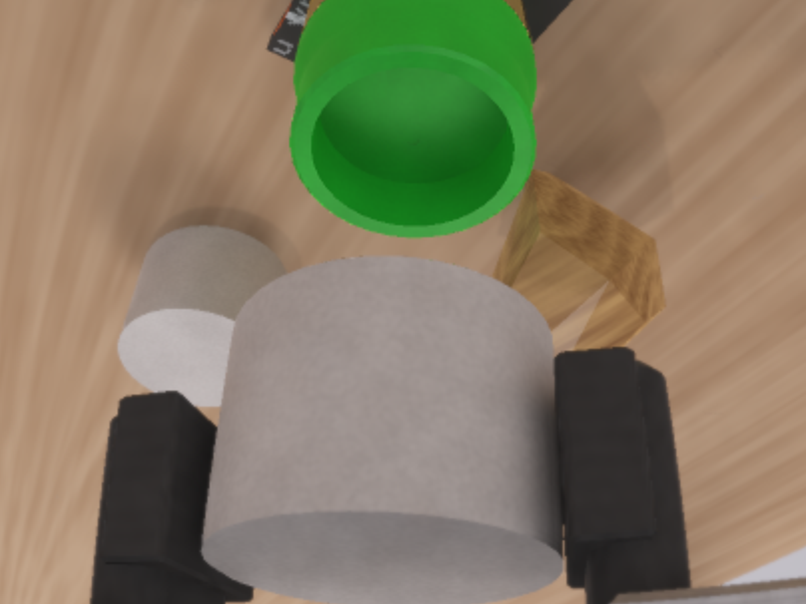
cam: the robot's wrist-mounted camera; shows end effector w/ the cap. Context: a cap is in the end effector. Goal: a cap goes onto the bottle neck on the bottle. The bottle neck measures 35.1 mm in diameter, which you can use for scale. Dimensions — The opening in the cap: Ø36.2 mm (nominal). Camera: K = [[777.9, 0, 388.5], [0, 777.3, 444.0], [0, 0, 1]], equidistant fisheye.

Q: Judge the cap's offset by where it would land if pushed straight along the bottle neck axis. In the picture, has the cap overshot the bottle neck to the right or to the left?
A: It has overshot to the left.
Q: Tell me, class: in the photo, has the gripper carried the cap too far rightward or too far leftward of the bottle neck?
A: It has carried it too far leftward.
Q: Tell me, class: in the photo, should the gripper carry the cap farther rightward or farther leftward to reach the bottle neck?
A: It should carry it farther rightward.
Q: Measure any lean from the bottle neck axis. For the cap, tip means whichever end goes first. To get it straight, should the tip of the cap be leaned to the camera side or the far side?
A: Lean it 7.0° to the far side.
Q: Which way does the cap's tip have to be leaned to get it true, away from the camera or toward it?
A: Away
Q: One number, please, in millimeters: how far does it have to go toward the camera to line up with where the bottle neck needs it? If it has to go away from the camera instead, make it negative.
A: +7 mm
